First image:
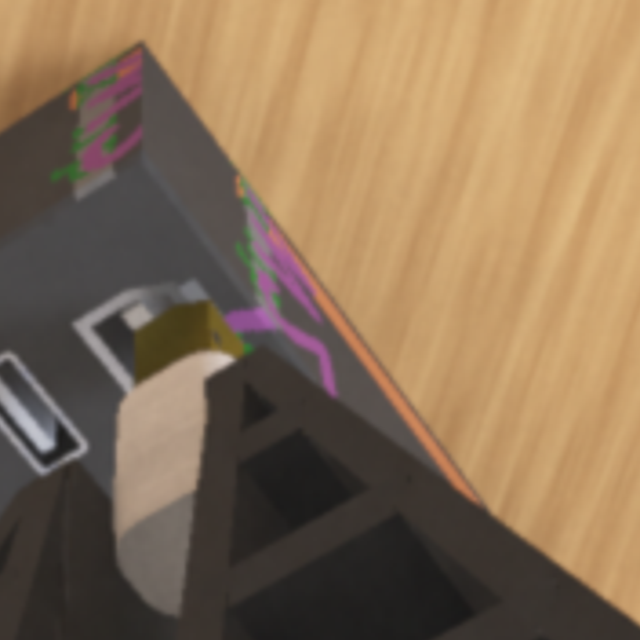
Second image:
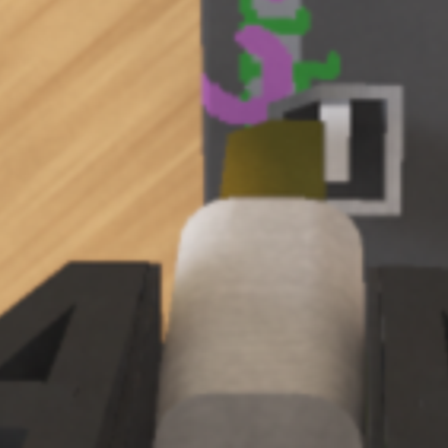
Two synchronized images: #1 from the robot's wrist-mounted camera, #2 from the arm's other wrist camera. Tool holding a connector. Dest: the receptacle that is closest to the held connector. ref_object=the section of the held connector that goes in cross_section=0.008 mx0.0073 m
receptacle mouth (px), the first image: (151, 338)
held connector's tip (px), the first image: (192, 339)
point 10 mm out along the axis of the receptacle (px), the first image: (151, 397)
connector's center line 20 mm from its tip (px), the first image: (195, 466)
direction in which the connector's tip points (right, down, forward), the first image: [0.02, -0.36, 0.93]
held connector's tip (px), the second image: (277, 166)
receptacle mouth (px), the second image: (334, 149)
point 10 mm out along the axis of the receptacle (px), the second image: (333, 222)
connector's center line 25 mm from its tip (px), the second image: (262, 392)
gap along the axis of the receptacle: 3.5 mm
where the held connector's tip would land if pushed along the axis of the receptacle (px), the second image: (279, 142)
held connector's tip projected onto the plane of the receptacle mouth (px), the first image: (191, 319)

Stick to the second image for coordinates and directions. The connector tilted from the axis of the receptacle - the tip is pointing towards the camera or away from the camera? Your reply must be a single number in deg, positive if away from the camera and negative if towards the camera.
-1

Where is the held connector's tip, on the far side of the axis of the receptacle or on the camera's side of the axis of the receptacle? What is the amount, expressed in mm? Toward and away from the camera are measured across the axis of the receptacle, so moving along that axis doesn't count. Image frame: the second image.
camera's side, 0.3 mm

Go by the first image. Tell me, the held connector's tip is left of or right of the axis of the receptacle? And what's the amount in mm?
right, 3.9 mm
